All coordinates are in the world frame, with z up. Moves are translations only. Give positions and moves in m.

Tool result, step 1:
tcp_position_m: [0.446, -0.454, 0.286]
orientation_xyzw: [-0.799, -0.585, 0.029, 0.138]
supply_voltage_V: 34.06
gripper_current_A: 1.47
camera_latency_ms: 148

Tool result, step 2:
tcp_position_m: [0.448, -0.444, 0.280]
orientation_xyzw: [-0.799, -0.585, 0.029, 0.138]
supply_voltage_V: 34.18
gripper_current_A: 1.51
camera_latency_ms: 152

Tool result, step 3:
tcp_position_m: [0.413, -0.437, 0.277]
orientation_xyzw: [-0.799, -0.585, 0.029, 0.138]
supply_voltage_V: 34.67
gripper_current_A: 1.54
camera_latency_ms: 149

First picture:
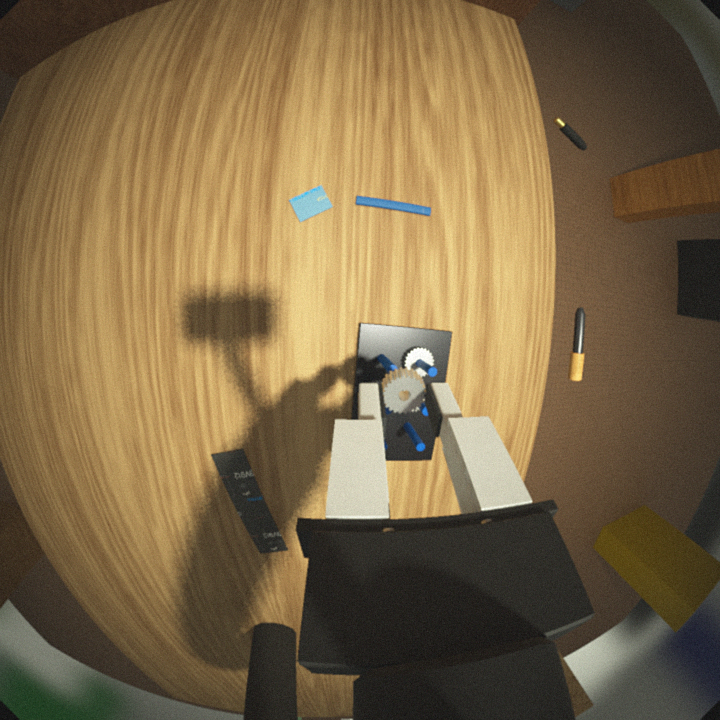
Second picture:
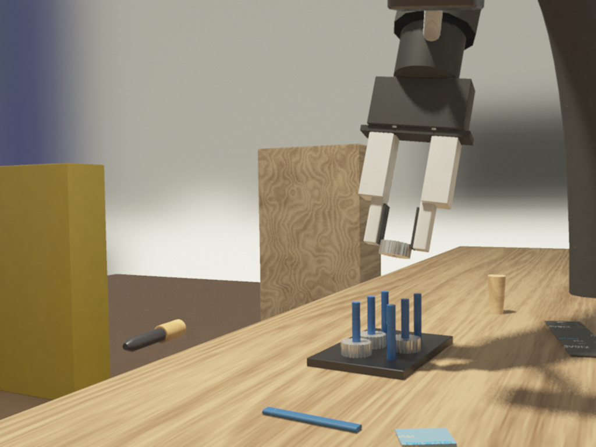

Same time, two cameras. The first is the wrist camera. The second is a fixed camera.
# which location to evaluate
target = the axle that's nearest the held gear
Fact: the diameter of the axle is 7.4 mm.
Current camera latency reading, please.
149 ms
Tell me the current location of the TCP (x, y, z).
[0.413, -0.437, 0.277]
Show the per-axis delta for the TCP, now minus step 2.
[-0.035, 0.007, -0.003]
